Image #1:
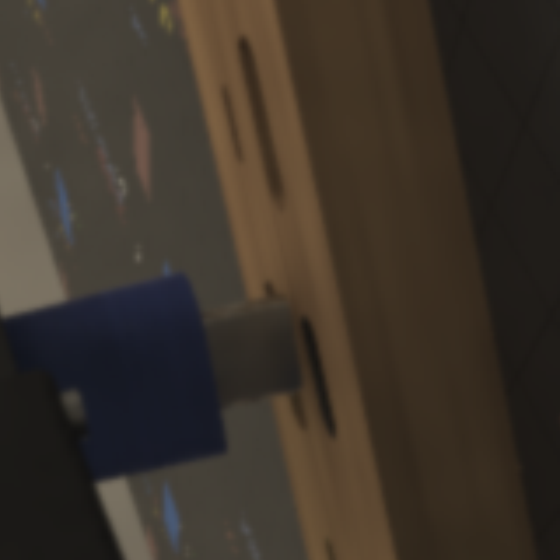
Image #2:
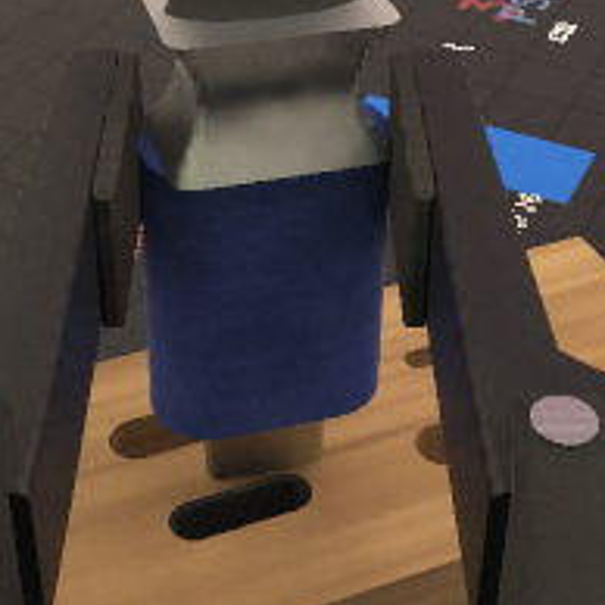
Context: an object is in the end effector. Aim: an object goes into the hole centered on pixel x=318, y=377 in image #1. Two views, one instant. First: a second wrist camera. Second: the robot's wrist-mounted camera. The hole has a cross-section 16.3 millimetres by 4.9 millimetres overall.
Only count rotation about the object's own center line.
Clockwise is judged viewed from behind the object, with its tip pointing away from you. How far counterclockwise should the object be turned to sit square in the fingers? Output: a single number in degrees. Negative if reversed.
-16
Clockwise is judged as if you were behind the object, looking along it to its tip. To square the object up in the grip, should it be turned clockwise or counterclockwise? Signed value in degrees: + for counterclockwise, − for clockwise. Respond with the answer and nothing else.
-16
